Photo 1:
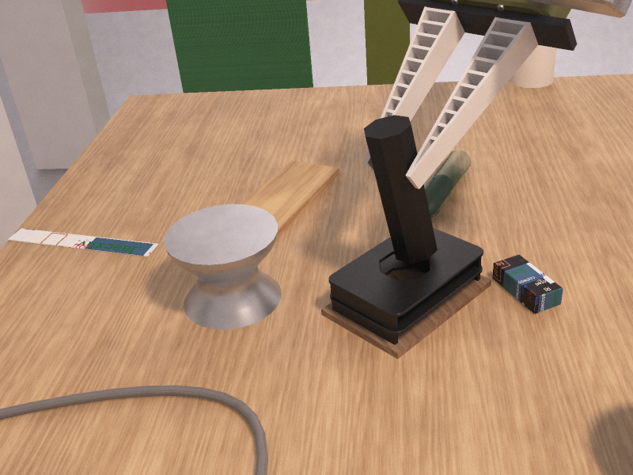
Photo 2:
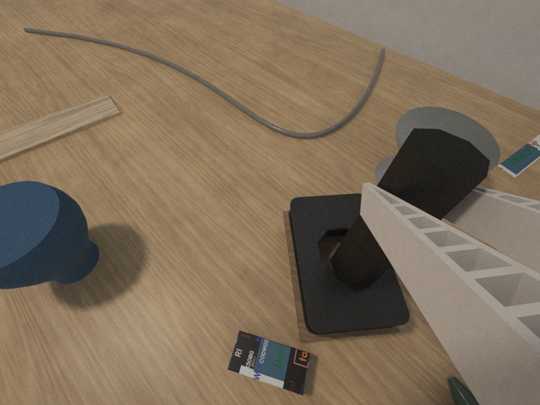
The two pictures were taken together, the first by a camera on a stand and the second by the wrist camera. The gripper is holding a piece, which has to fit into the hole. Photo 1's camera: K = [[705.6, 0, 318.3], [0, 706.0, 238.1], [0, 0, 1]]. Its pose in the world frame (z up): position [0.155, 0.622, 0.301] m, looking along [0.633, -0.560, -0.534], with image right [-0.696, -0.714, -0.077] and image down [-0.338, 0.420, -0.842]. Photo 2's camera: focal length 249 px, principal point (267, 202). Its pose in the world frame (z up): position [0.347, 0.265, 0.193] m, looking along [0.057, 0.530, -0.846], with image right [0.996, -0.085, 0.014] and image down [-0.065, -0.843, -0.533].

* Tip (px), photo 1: (415, 249)
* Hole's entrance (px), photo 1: (404, 264)
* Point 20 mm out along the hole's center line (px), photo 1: (404, 239)
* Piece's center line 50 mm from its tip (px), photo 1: (401, 187)
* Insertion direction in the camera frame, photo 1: [0.08, 0.84, 0.53]
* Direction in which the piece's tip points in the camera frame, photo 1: [0.26, 0.81, 0.53]
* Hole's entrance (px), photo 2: (343, 249)
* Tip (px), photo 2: (353, 266)
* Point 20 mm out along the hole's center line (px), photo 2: (351, 237)
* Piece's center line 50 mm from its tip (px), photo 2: (390, 220)
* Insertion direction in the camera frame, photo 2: [-0.01, 0.53, 0.85]
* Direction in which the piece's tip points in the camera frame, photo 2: [-0.11, 0.65, 0.75]
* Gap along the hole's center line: 4.1 mm
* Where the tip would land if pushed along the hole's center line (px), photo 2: (351, 268)
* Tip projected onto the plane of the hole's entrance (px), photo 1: (415, 254)
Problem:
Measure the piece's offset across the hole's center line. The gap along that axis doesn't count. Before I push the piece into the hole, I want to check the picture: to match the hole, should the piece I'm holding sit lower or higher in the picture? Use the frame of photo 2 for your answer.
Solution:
higher
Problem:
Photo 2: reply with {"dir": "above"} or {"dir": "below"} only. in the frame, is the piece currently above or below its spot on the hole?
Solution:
{"dir": "below"}
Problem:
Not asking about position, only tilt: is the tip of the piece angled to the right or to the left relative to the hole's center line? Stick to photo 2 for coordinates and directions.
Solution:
Left
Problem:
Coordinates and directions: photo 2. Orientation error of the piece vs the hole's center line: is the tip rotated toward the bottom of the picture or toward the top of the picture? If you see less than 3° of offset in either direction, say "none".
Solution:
Down
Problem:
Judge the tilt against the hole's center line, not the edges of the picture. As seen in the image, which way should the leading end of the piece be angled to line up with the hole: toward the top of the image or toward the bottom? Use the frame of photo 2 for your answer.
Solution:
top
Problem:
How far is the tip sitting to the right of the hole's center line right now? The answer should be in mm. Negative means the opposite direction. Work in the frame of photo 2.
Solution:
3.1
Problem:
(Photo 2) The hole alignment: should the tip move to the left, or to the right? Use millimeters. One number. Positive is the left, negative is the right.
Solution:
3.1
